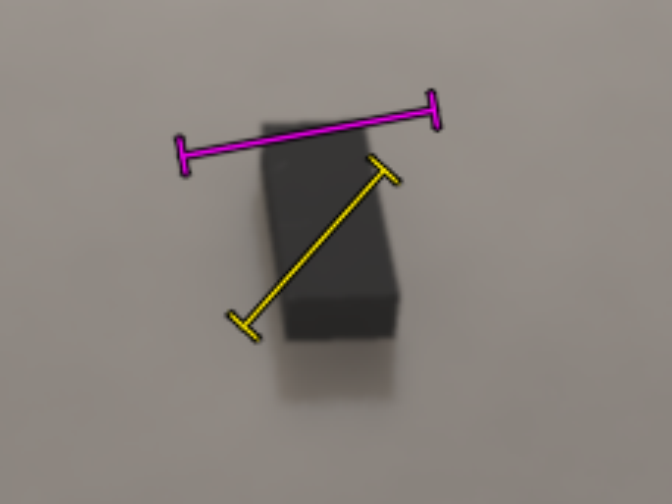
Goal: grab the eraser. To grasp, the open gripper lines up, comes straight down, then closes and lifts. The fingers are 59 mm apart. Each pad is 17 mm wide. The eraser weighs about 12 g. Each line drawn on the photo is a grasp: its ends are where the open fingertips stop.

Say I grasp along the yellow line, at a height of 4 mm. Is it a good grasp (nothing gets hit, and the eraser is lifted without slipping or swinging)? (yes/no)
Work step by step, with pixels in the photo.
Open fingertips: (243, 326) and (384, 169)
Way in: a finger hits the eraser at (366, 133).
Answer: no
